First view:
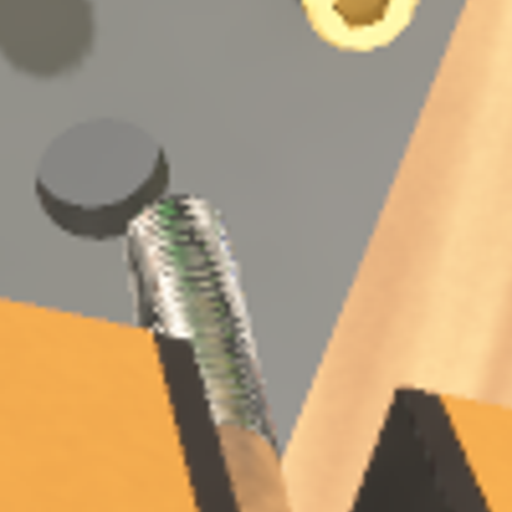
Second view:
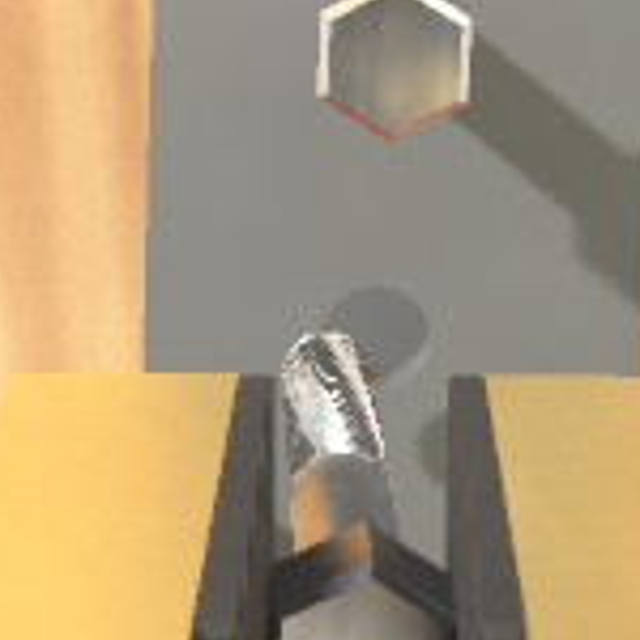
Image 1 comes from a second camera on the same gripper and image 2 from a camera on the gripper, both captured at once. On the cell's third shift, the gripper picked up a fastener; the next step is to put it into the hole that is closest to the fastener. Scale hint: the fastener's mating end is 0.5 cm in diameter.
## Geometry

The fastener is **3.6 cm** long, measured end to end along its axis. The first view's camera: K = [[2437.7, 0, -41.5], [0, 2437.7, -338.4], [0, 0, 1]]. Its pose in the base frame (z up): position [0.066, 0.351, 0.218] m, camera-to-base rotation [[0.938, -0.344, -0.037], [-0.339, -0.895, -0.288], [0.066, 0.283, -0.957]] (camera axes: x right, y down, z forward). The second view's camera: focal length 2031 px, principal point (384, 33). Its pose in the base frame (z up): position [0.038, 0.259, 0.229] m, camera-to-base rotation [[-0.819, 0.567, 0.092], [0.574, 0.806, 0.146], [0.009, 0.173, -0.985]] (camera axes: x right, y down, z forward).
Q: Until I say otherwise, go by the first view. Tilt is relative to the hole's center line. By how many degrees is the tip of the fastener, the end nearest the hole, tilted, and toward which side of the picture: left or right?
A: 3° to the right
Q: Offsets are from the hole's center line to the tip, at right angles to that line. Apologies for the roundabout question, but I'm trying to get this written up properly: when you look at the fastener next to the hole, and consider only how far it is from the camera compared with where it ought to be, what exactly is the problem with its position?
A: It's too far from the camera
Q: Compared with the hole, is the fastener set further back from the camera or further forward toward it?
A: Further back
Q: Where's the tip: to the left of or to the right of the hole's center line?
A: right
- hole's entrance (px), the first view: (102, 179)
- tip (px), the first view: (177, 239)
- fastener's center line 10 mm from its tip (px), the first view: (198, 355)
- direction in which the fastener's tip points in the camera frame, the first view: [-0.01, -0.27, 0.96]
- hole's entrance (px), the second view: (376, 338)
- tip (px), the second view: (325, 370)
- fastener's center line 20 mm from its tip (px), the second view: (342, 507)
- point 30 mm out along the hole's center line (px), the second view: (379, 549)
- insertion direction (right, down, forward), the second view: [-0.01, -0.17, 0.98]
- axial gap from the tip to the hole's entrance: 5.0 mm
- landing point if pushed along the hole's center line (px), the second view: (326, 342)
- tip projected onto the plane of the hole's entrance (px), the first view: (161, 188)
